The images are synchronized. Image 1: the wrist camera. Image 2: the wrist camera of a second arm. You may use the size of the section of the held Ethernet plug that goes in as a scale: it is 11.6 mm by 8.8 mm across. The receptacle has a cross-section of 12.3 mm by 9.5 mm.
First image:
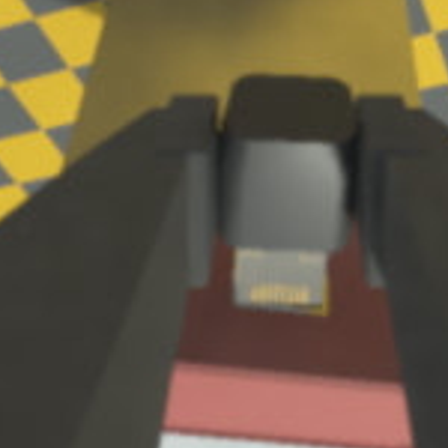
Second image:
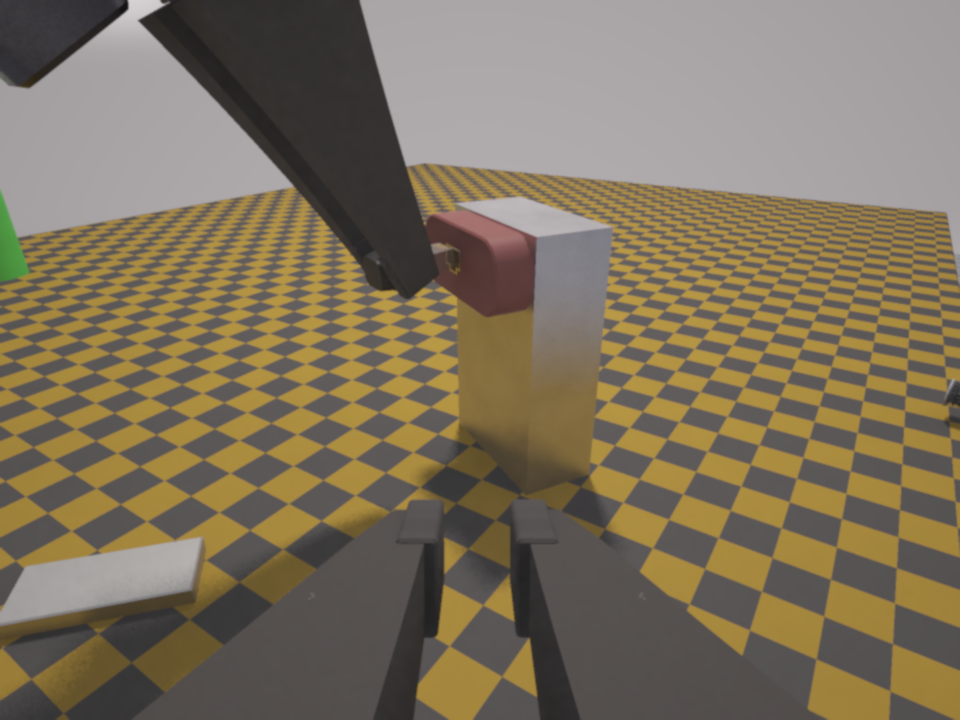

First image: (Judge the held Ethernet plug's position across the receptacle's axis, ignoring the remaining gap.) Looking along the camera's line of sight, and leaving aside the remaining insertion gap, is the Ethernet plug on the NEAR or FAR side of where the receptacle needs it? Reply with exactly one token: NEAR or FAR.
NEAR

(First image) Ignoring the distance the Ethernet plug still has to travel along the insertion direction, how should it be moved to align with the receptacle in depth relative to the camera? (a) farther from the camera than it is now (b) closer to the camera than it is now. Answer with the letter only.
a

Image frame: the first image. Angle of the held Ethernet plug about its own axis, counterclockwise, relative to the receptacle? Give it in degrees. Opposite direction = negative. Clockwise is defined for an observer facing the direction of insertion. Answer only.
-0.1

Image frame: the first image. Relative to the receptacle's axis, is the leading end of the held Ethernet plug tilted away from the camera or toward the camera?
toward

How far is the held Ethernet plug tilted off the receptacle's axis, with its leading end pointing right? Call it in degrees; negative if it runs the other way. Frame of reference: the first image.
8.0

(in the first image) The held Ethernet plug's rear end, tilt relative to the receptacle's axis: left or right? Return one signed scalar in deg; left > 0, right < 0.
8.0
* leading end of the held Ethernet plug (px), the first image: (279, 283)
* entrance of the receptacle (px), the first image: (280, 281)
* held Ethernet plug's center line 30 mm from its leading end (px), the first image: (290, 127)
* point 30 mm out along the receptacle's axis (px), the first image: (320, 147)
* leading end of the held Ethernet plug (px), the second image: (446, 253)
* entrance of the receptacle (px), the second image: (453, 257)
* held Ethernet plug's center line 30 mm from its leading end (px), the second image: (380, 271)
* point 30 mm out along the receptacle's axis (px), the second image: (383, 266)
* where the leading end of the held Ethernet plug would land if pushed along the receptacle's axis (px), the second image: (453, 252)
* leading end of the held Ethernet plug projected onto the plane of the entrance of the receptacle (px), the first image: (276, 294)

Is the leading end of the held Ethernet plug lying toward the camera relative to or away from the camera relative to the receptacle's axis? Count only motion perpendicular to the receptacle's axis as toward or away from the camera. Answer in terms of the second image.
toward

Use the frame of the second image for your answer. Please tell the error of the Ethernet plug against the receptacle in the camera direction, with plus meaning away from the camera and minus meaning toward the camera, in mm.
-1 mm
